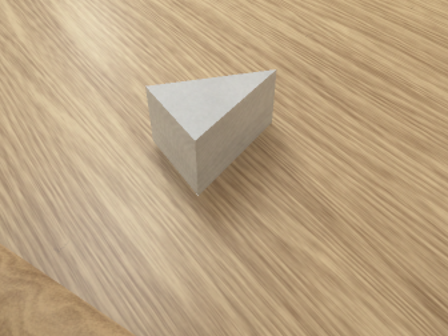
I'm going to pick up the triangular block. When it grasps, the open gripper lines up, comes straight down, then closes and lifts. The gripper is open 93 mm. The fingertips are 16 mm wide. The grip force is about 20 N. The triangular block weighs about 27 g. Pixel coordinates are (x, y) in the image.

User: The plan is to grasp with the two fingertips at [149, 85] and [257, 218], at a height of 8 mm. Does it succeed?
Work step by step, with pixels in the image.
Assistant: Way in: clear.
The fingers overlap it by 22 mm from their tips.
Width at the pads: 35 mm
Once gripped, the pads press on it about 20° from head-on.
Weight: about 27 g
Center of mass: [208, 125], 7 mm horizontally from the middle of where it's gripped
The pads can hold that.
Answer: Yes
